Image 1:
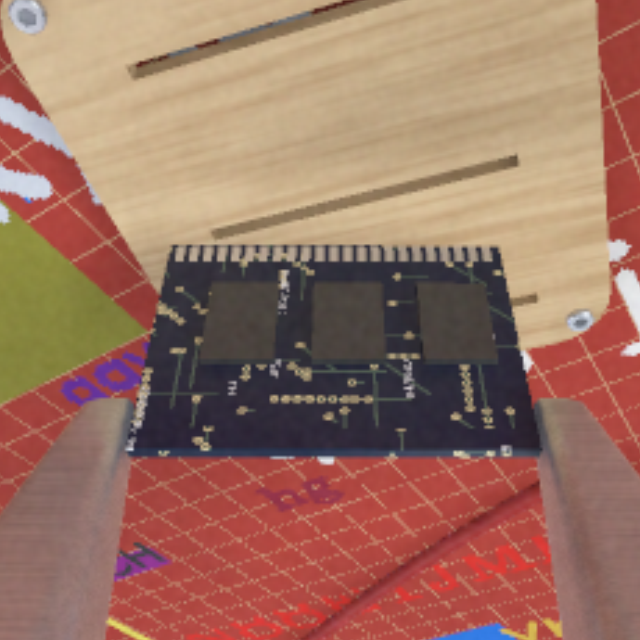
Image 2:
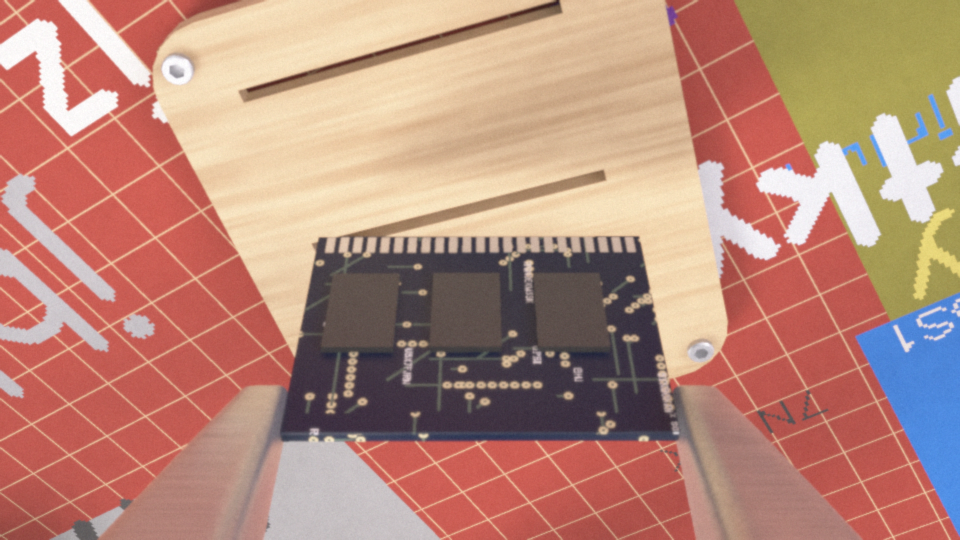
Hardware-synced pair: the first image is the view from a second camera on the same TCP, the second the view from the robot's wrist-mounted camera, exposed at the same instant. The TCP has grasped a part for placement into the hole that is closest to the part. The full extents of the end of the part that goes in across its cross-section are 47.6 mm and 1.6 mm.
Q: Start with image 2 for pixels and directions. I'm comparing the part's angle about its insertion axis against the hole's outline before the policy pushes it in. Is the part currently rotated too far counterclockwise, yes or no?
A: No.
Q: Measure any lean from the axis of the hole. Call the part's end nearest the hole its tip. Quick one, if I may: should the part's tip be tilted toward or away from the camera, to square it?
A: Away
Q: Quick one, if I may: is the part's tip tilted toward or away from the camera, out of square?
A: Toward
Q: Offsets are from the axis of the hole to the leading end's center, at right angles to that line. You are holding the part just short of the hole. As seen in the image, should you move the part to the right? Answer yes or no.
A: No
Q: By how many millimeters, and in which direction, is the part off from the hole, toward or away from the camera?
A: 1.6 mm toward the camera
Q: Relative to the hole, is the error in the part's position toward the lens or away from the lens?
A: Toward the lens
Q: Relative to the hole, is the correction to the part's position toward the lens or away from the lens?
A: Away from the lens
